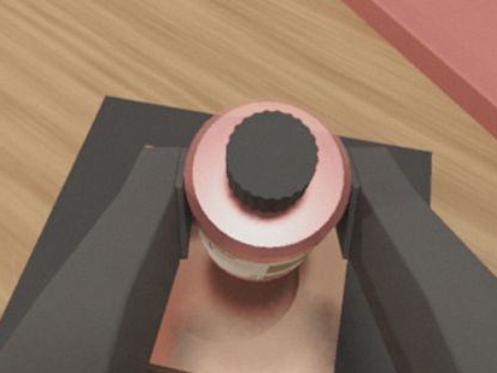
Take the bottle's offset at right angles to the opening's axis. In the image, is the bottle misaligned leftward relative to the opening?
No
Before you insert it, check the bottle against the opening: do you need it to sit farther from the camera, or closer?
Closer
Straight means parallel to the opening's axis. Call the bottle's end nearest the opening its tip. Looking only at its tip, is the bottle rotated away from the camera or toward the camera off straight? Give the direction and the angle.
Away from the camera, 17°
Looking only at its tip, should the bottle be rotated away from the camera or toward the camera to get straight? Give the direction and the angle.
Toward the camera, 17°
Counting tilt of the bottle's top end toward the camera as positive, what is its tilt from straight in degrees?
17°
